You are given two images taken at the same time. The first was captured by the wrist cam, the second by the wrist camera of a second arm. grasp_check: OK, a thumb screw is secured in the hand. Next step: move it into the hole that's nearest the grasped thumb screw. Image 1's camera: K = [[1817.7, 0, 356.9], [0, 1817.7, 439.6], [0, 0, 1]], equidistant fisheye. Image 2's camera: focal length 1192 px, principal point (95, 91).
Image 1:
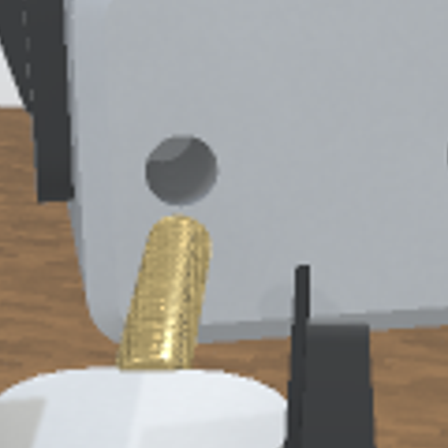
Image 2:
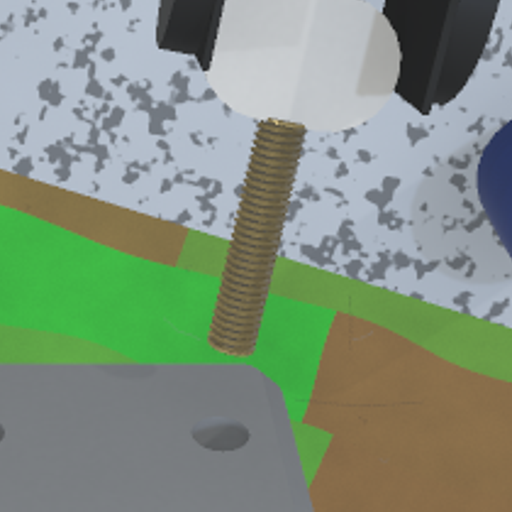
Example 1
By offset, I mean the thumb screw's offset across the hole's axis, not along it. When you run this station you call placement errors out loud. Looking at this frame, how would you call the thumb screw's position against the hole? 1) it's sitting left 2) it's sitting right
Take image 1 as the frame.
1
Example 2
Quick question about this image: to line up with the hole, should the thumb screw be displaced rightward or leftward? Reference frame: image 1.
It should be displaced rightward.
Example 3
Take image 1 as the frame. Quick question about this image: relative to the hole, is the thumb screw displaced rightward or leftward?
It's displaced leftward.
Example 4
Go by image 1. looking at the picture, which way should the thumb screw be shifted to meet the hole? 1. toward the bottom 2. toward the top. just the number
2
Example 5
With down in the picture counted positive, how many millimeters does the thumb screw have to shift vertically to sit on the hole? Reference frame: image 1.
-4 mm
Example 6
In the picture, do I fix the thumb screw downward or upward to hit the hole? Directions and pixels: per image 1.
Fix it upward in the picture.
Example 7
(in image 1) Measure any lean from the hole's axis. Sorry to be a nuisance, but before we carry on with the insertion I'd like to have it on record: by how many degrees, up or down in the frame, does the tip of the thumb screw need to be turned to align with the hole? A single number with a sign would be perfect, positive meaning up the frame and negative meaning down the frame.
-8°
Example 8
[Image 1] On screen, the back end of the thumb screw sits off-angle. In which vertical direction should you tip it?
Up
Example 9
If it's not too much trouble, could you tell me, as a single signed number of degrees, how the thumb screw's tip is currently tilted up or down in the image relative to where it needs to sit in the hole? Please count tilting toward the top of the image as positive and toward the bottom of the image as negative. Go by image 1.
+8°
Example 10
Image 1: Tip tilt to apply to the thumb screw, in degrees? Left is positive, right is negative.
+11°
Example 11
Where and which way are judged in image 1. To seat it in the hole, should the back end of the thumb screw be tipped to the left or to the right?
right
